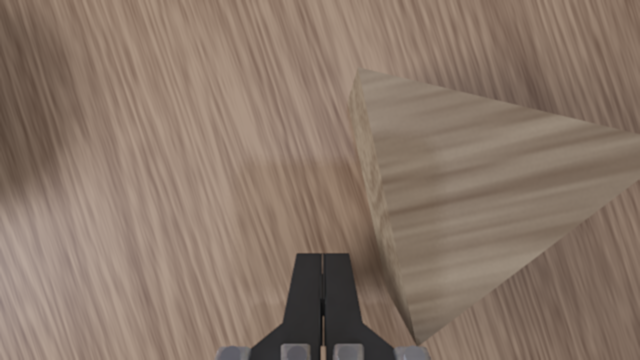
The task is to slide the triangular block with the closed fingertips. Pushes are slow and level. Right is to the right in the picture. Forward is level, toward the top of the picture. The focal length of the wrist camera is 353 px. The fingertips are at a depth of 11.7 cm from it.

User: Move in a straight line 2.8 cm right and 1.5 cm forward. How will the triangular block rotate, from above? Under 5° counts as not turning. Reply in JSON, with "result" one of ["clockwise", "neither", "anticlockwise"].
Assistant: {"result": "anticlockwise"}

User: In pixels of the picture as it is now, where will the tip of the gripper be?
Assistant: [406, 234]
